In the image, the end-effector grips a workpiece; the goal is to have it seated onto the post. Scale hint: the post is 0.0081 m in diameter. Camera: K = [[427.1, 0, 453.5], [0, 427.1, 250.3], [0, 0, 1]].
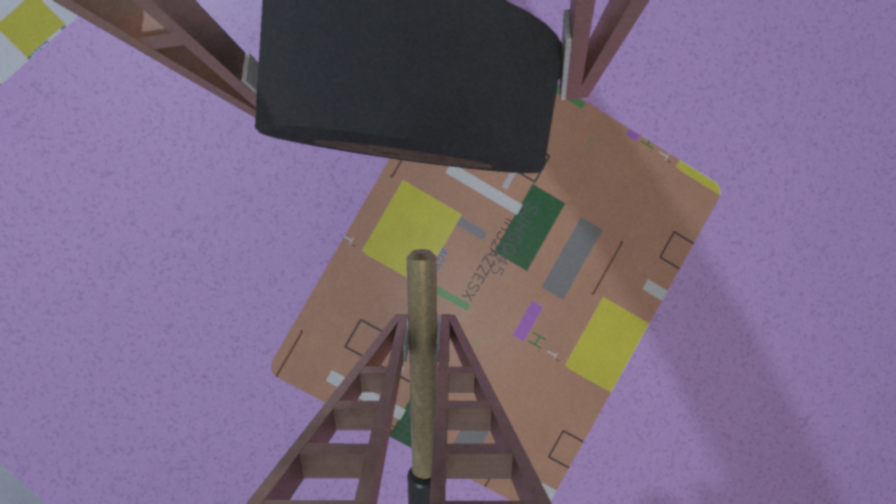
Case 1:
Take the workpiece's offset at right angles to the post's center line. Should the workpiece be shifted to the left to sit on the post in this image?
No
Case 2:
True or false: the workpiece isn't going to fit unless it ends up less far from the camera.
False
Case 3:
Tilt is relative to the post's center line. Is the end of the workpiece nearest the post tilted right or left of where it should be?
left
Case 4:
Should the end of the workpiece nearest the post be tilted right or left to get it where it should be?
right
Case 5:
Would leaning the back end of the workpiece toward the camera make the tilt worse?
No
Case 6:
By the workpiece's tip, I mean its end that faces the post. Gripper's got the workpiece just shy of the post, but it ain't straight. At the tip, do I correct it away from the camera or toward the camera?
Away
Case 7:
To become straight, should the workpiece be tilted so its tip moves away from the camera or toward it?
It should be tilted so its tip moves away from the camera.
